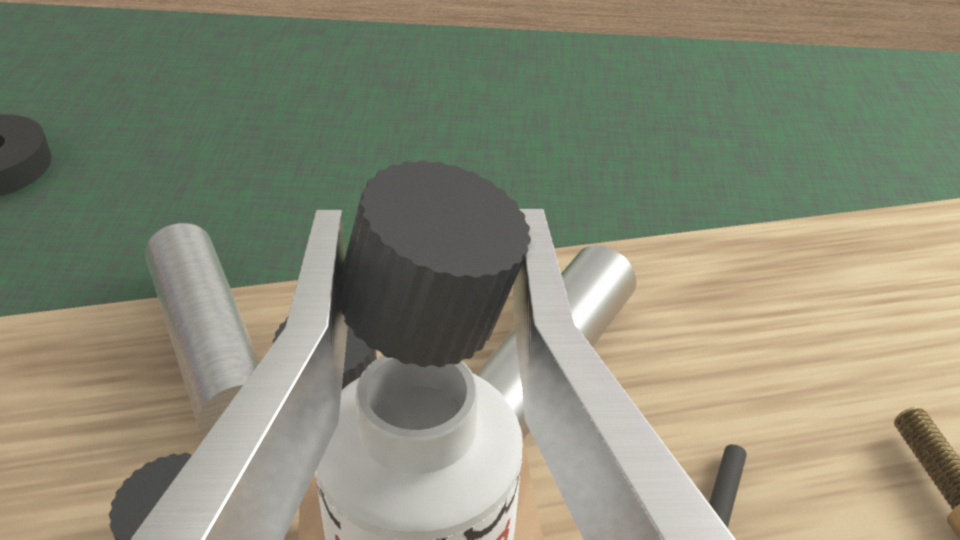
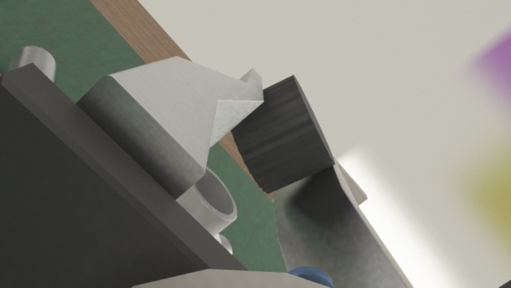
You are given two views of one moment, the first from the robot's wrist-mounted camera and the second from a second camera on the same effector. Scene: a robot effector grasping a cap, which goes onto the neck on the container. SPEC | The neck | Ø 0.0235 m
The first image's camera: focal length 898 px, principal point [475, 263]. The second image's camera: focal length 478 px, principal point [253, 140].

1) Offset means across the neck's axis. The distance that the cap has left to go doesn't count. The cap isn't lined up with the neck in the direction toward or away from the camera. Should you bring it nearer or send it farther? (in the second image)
Nearer
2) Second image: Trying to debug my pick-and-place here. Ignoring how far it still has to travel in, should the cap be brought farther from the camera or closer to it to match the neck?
Closer
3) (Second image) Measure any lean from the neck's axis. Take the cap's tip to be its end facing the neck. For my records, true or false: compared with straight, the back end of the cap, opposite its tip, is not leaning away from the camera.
False
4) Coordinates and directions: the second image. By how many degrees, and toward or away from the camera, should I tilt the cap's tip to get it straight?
3 degrees, away from the camera.
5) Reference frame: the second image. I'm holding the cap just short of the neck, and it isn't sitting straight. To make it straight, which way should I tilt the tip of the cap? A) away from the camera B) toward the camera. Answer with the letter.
A
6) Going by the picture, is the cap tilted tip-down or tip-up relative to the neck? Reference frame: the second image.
tip-up
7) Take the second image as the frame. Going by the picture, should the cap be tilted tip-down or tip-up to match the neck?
tip-down
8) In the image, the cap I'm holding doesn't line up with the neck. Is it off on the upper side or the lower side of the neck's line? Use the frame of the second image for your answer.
upper
